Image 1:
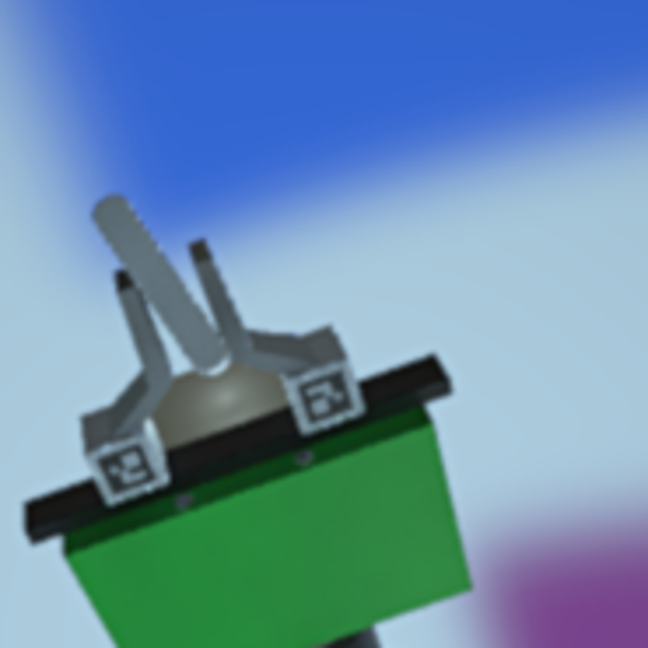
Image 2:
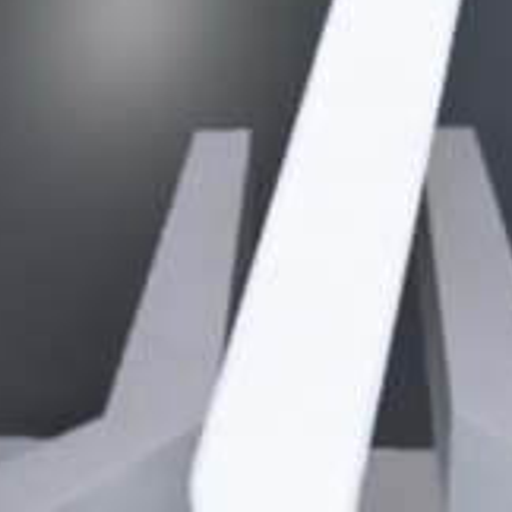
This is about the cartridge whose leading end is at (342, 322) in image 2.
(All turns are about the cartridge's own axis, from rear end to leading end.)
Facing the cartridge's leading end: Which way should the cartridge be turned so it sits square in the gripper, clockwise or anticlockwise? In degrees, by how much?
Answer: Clockwise, 15 degrees
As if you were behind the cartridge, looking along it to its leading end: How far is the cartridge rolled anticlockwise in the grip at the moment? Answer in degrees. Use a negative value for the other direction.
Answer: -15
